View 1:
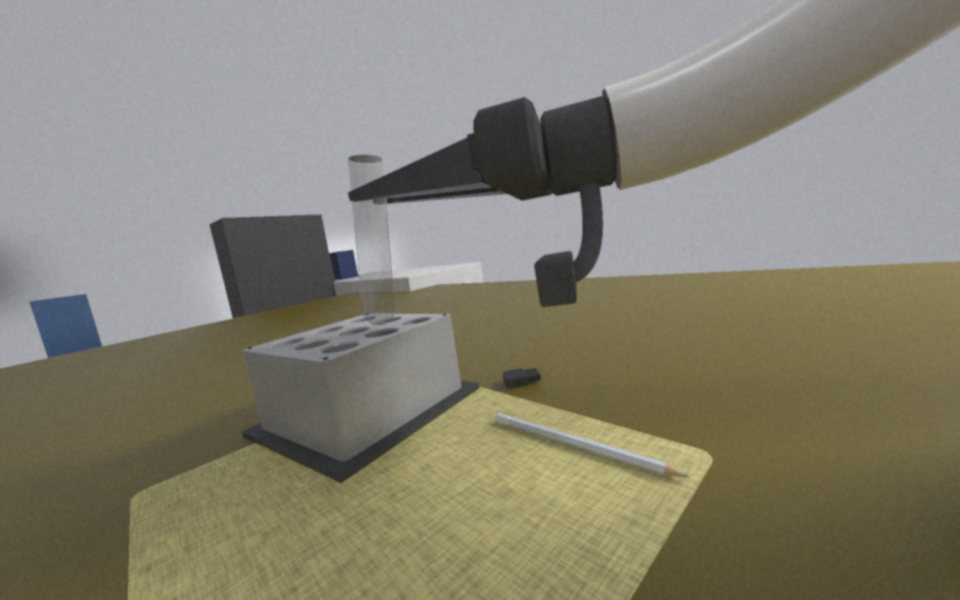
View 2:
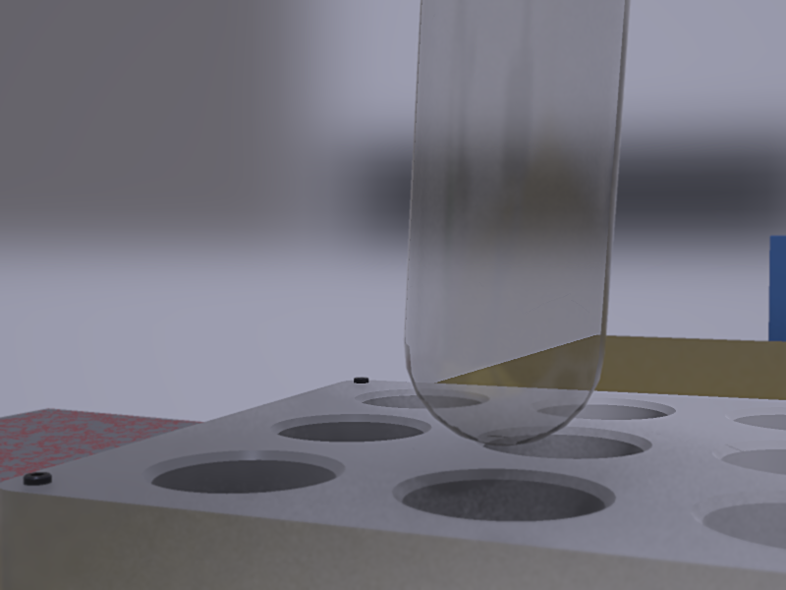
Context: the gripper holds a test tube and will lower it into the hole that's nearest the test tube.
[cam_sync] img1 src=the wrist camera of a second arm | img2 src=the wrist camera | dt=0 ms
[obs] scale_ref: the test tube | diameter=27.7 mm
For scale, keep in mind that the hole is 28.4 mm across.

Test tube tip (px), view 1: (380, 324)
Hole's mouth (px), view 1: (381, 332)
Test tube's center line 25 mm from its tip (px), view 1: (377, 295)
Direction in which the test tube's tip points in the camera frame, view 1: [0.05, 0.99, 0.13]
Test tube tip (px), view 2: (497, 440)
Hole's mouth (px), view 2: (502, 492)
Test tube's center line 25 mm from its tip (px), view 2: (508, 262)
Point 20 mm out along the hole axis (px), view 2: (503, 350)
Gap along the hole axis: 7.4 mm
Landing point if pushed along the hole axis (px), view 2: (497, 493)
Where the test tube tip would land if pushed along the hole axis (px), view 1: (381, 332)
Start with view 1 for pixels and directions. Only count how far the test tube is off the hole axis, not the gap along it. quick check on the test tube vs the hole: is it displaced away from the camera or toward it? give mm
toward the camera, 0.9 mm
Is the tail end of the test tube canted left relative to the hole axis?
No
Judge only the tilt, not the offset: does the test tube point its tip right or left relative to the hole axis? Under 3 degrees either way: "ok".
Left
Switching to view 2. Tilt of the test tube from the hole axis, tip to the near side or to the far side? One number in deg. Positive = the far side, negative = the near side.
4.1
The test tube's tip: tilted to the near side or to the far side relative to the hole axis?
Far side
